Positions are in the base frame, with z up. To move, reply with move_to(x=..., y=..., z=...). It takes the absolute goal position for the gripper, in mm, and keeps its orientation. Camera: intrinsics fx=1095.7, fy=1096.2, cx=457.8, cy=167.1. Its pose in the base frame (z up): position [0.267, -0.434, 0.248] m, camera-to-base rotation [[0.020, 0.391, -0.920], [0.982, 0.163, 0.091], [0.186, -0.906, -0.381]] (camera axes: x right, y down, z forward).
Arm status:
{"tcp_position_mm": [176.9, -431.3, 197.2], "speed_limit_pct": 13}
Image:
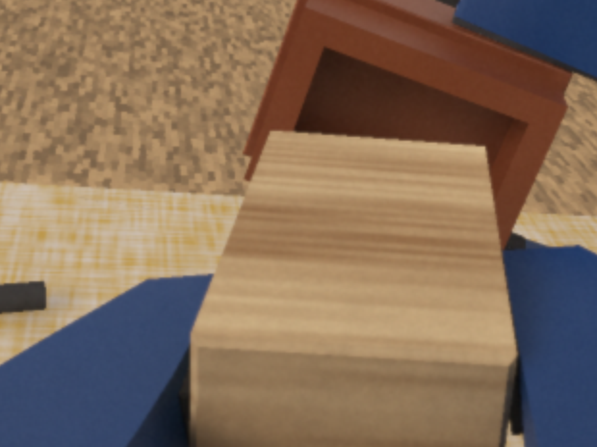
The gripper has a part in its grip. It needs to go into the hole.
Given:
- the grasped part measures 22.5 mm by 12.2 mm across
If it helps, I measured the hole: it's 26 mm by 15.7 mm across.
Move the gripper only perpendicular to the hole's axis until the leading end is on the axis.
move_to(x=176.9, y=-428.4, z=197.6)
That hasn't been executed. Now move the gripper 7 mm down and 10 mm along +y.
move_to(x=176.9, y=-421.3, z=190.2)
